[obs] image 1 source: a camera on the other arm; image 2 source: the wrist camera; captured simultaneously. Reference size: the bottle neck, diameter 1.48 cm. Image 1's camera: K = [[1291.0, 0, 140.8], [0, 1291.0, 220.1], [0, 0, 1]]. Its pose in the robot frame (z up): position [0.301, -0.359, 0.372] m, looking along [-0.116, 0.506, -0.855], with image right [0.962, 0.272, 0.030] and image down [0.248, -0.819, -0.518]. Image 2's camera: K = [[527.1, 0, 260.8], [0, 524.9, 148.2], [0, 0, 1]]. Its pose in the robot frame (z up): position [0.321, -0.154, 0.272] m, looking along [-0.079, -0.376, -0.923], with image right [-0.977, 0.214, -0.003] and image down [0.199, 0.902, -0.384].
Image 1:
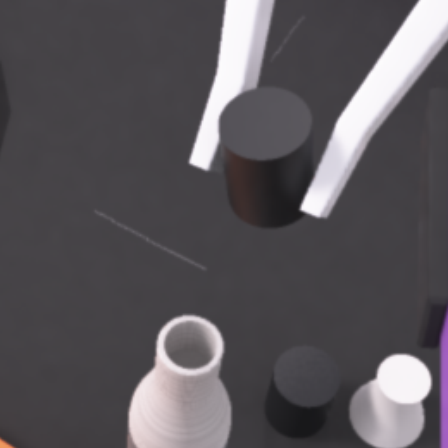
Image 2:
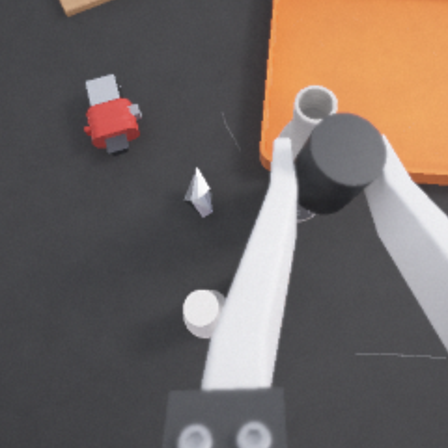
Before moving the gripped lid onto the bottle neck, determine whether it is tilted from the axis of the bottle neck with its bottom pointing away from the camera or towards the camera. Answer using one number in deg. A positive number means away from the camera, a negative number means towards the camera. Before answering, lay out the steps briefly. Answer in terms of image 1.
Bottom at (271, 193)
20 mm back along its center line: (265, 137)
If it were straight, that would be at (282, 142)
The difference has a component of 2.8 px away from the camera
At about 3.85 px/mm, that's 2.8 / 3.85 = 0.7 mm
Its upper end leans asin(0.7 / 20) = 2° that way, so its bottom points towards the camera
Answer: -2

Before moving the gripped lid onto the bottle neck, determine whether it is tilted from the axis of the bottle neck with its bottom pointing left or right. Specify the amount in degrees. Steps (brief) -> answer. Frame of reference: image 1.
Bottom at (271, 193)
20 mm back along its center line: (265, 137)
If it were straight, that would be at (282, 142)
The difference has a component of 17.5 px left
At about 4.74 px/mm, that's 17.5 / 4.74 = 3.7 mm
Its upper end leans asin(3.7 / 20) = 11° that way, so its bottom points right
Answer: right, 11°

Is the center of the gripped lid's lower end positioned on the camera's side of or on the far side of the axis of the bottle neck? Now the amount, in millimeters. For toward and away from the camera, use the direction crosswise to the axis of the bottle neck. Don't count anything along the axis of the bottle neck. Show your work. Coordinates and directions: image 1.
Image 1: bottom at (271, 193), bottle neck at (190, 344)
Image 2: bottom at (320, 182), bottle neck at (315, 103)
Let g be the gap along the axis, d the offset away from image 1's camera, and s the offset to the right in image 1
s ≈ 11.7 mm
In image 1 it looks 36.2 mm out along the axis: 0.44 g + 0.9 d - 0.04 s = 36.2
In image 2 it looks -21.9 mm out along the axis: 0.47 g - 0.77 d - 0.43 s = -21.9
Solving: g = 17.1 mm, d = 32.4 mm
Answer: far side, 32.4 mm

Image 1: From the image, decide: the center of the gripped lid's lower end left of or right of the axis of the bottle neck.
right
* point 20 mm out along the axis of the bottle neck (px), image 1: (196, 303)
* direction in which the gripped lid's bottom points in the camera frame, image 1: [0.14, 0.57, 0.81]
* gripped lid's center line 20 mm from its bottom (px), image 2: (342, 155)
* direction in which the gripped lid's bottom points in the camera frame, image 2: [-0.18, 0.39, 0.90]
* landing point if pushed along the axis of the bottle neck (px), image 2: (314, 199)
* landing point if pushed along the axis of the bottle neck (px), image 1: (263, 232)
